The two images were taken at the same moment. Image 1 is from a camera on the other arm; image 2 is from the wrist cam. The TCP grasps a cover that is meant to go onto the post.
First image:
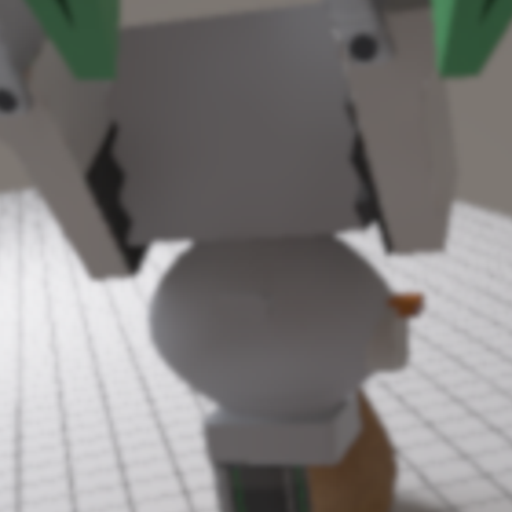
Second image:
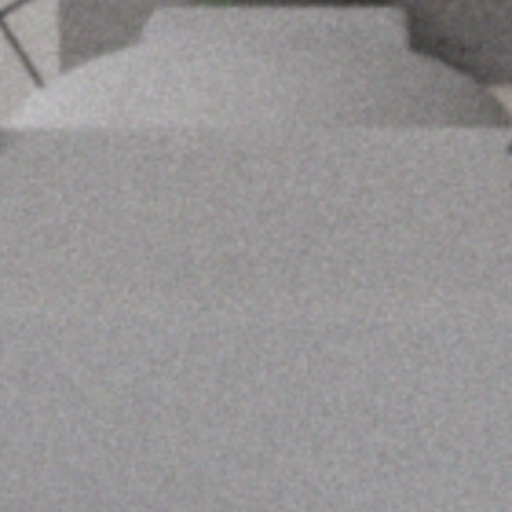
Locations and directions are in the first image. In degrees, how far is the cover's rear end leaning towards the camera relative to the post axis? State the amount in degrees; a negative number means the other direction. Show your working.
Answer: If it were straight, the cover would be seen about 70° from end-on
It's seen about 70° from end-on
Its rear end leans 70 - 70 = 0°
Answer: 0
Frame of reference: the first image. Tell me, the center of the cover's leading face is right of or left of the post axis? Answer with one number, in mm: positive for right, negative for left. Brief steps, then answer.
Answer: Leading end at (284, 446), post at (257, 456)
Gap along the axis ≈ 1.8 mm
Pushed straight on, it lands at (286, 454)
Its miss has a component of 28.4 px right
Scale that way ≈ 4.95 px/mm
Offset = 28.4 / 4.95 = 5.7 mm
Answer: 5.7
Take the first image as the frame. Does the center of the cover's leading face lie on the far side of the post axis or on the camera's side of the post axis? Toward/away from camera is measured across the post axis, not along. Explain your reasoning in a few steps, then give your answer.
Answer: The first image: leading end at (284, 446), post at (257, 456)
The second image: leading end at (281, 96), post at (230, 103)
Let g be the gap along the axis, d the offset away from the first image's camera, and s the offset to the right in the first image
s ≈ 5.7 mm
In the first image it looks 1.3 mm out along the axis: 0.94 g + 0.35 d = 1.3
In the second image it looks -2.7 mm out along the axis: 0.3 g - 0.69 d - 0.66 s = -2.7
Solving: g = 1.7 mm, d = -0.8 mm
Answer: camera's side
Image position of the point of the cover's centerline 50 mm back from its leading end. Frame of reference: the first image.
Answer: (254, 197)
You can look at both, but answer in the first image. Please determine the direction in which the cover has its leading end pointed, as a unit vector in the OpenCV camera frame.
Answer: [0.11, 0.94, 0.31]
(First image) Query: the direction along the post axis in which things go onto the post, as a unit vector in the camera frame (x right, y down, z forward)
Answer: [0.12, 0.94, 0.31]
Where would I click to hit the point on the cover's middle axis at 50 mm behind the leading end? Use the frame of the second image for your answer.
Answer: (239, 263)
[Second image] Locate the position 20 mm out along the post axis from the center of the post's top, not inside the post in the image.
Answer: (209, 160)
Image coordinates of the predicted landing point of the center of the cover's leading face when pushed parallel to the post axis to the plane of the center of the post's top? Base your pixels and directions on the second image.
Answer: (282, 91)
